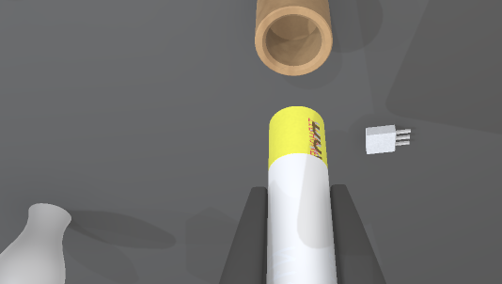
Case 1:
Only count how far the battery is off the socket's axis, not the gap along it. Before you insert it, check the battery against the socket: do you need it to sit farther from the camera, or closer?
Closer

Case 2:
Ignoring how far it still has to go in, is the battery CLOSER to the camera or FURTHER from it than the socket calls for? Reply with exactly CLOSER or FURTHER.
FURTHER

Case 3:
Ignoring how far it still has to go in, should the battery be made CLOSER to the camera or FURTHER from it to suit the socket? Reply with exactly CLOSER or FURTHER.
CLOSER
